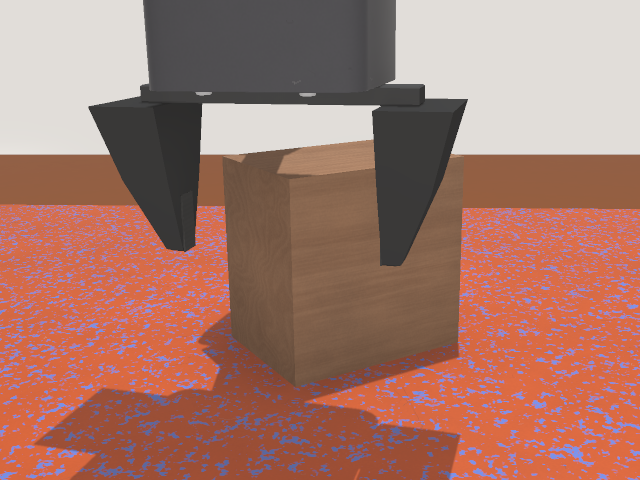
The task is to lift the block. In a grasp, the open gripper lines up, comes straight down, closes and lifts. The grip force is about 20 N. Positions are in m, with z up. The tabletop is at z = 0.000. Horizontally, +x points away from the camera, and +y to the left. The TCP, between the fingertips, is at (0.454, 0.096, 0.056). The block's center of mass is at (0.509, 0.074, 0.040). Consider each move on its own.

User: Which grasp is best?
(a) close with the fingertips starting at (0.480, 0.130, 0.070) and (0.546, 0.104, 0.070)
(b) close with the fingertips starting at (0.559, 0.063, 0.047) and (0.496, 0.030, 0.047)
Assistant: (b)
